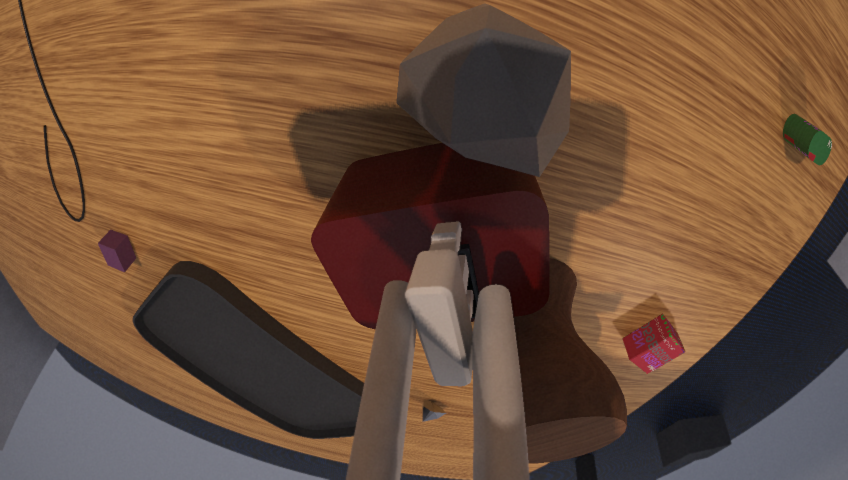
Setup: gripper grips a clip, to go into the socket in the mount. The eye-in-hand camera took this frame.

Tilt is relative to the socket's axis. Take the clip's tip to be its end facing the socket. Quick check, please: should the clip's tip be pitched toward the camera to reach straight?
Yes
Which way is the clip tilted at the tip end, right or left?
Right
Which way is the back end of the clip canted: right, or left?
It's canted left.
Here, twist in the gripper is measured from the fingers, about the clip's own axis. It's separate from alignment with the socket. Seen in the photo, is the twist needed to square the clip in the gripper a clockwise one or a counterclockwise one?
It's a clockwise twist.
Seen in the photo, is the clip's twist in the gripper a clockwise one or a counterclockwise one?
It's a counterclockwise twist.
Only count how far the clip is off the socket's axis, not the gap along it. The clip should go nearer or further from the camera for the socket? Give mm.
Further, 18.4 mm.
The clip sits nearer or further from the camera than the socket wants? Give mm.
Nearer, 18.4 mm.
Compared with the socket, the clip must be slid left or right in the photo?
Right
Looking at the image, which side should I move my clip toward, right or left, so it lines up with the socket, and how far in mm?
Right, 1.8 mm
